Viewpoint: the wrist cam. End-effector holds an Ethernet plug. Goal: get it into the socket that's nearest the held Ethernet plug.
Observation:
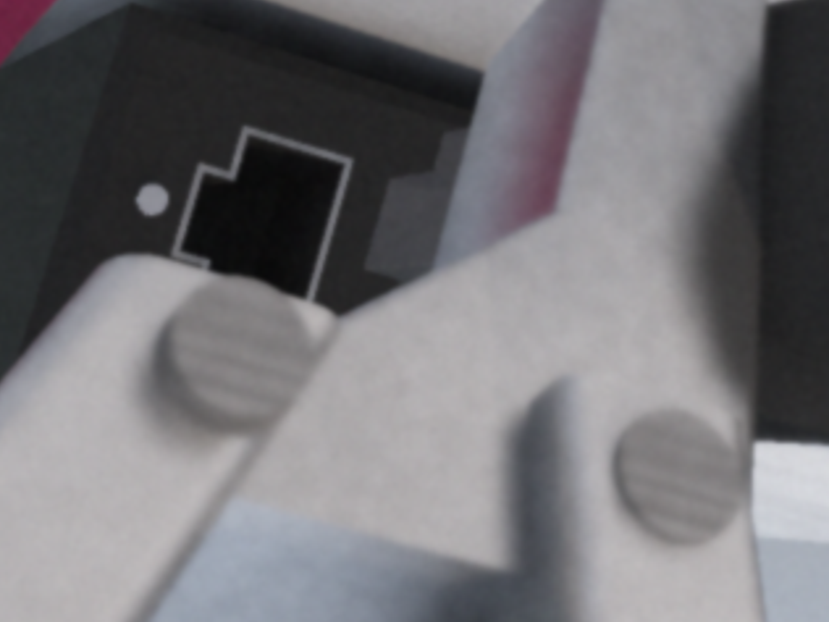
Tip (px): [467, 253]
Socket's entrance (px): [271, 234]
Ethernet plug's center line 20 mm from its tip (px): [619, 238]
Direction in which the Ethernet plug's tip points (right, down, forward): [-0.49, 0.17, 0.86]
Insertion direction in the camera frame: [-0.47, 0.18, 0.86]
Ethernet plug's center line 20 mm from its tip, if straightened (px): [612, 236]
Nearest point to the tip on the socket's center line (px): [482, 201]
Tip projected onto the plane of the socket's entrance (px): [258, 276]
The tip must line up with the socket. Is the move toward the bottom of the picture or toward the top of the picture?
Up
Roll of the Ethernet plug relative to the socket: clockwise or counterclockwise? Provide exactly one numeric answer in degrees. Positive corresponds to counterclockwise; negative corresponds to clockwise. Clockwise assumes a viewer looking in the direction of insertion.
-1
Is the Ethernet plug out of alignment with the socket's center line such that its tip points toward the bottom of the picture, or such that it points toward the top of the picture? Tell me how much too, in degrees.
0°
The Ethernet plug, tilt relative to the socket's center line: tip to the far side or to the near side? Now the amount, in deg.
Near side, 1°
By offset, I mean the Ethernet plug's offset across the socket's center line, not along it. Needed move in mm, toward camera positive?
-1.3 mm
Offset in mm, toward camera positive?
1.3 mm
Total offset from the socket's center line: 3.0 mm
